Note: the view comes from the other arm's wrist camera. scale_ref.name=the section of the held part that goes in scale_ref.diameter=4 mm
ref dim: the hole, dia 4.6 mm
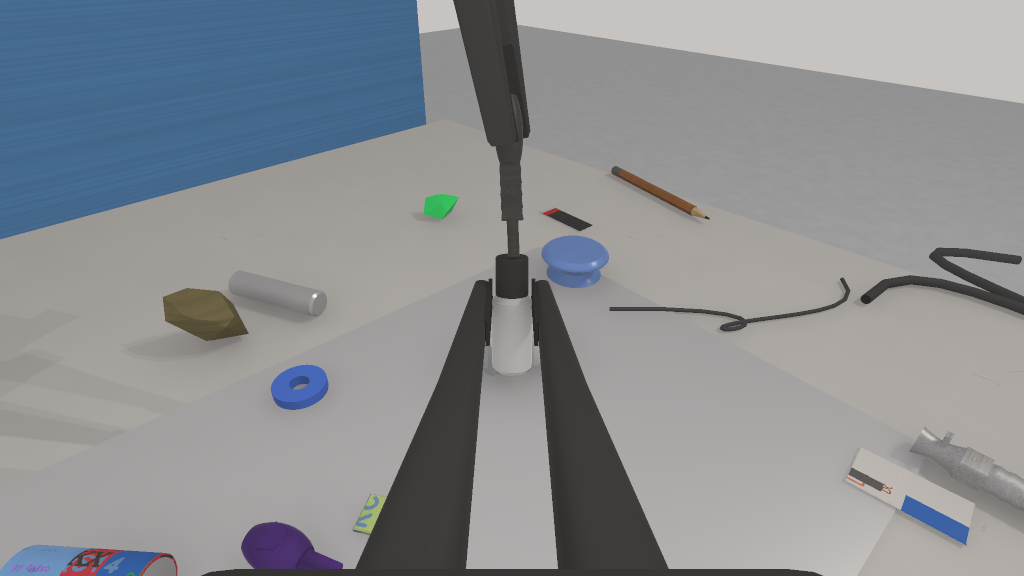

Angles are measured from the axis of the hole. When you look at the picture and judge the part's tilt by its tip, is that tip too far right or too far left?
The tip is too far right.
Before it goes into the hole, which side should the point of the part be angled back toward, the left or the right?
It should be angled back toward the left.
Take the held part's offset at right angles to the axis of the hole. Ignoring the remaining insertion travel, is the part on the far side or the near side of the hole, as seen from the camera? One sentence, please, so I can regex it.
It is on the near side.
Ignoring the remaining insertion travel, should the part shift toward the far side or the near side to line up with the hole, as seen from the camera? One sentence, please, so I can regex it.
It should shift toward the far side.
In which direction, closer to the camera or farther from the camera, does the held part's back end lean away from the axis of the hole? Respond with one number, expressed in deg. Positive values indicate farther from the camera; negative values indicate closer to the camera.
18
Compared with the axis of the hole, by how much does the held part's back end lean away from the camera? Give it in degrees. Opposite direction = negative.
18
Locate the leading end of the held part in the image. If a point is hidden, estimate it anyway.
[513, 256]
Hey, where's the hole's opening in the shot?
[511, 256]
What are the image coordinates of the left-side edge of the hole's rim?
[505, 256]
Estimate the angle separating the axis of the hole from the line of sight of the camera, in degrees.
78°
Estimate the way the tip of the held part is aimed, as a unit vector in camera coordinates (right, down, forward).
[0.04, 1.00, -0.04]
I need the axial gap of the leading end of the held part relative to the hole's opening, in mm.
1 mm
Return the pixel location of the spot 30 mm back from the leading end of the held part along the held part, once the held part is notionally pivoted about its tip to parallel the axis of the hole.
[514, 168]
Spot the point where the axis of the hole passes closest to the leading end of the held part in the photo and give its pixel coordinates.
[511, 254]
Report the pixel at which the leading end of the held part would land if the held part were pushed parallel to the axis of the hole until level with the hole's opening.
[513, 258]
